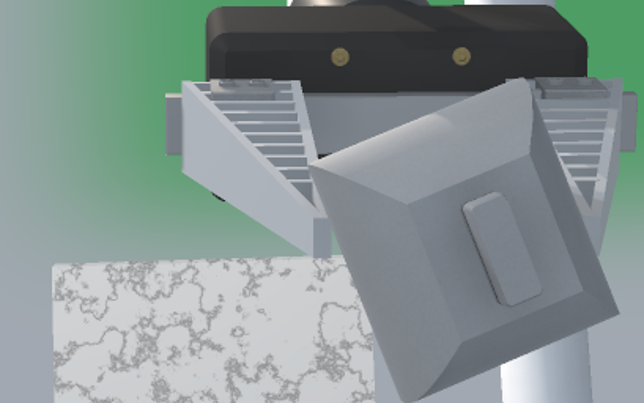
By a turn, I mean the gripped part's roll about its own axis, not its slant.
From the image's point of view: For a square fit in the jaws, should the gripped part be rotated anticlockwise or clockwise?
clockwise
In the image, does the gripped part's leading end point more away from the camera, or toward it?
toward
